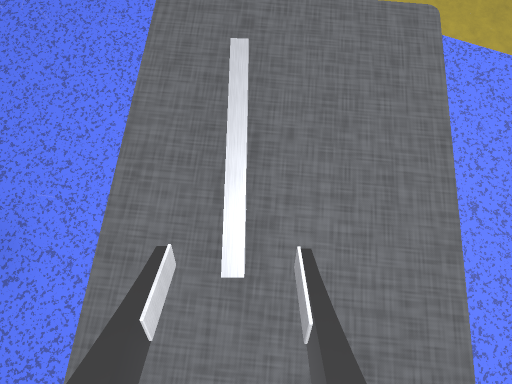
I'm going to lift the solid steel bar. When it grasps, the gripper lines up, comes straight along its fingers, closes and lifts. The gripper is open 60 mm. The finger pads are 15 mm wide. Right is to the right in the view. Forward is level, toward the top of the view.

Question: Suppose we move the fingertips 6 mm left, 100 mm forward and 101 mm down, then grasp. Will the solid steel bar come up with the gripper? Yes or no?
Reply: Yes

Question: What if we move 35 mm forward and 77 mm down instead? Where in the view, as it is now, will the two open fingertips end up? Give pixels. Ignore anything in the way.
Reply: (205, 212) and (279, 213)

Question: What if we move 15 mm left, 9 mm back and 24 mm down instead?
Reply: (158, 271) and (263, 273)

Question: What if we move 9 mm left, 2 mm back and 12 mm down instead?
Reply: (163, 258) and (274, 260)

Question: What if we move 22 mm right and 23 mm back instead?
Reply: (216, 304) and (343, 306)

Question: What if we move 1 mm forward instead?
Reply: (174, 253) and (295, 255)

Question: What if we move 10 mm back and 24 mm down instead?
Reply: (185, 273) and (289, 275)
